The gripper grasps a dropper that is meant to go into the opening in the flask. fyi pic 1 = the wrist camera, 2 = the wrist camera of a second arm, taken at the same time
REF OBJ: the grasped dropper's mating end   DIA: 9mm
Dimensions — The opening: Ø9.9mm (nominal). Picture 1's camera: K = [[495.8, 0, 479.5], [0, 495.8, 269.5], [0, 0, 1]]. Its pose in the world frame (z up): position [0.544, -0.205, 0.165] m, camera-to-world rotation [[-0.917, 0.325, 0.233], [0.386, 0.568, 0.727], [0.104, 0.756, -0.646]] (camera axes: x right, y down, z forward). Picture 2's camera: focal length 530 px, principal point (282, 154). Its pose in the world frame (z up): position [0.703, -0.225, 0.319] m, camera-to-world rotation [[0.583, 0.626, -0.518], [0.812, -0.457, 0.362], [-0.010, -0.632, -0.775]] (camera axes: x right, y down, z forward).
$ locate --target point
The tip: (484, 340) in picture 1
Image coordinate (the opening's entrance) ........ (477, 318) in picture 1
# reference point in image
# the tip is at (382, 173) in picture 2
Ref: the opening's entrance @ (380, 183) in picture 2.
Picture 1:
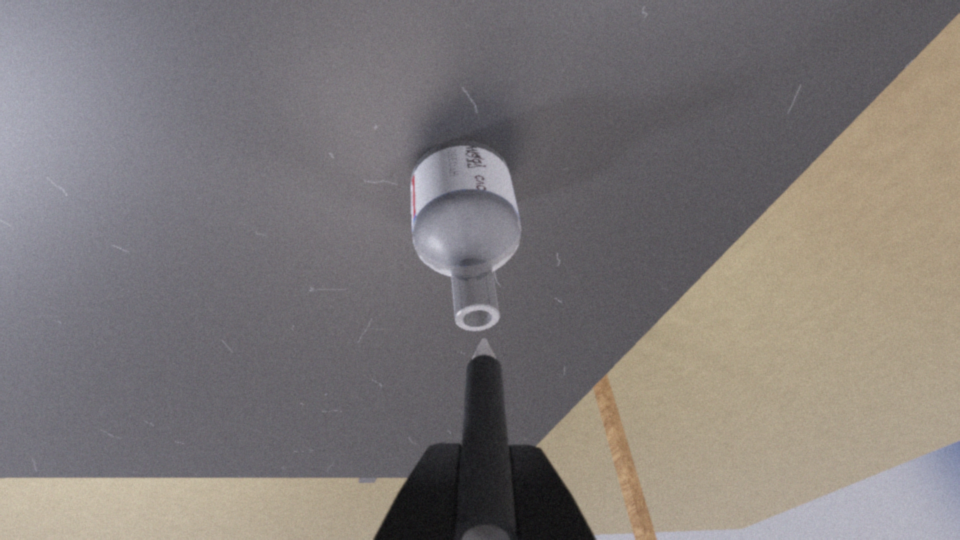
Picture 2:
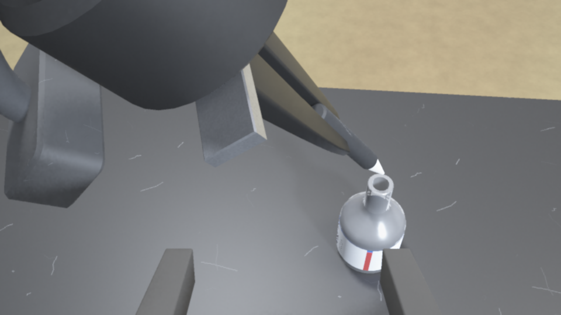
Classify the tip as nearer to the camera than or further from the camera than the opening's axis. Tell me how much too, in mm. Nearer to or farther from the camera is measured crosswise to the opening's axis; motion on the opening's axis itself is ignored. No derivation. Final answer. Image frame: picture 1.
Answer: 0.6 mm further
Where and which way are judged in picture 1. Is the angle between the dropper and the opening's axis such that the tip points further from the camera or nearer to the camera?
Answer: Further
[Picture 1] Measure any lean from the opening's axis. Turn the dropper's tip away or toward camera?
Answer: toward
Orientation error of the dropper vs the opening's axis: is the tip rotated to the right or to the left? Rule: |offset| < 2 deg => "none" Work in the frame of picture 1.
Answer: Right
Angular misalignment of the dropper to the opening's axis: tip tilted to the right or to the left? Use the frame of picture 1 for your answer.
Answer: Right
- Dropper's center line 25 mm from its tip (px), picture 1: (484, 379)
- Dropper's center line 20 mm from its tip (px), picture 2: (368, 160)
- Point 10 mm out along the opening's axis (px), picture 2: (383, 173)
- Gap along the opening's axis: 8.4 mm
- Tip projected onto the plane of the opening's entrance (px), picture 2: (380, 181)
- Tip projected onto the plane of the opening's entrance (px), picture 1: (481, 319)
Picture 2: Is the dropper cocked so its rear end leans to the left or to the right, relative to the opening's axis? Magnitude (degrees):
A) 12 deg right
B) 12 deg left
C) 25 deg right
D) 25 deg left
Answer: D
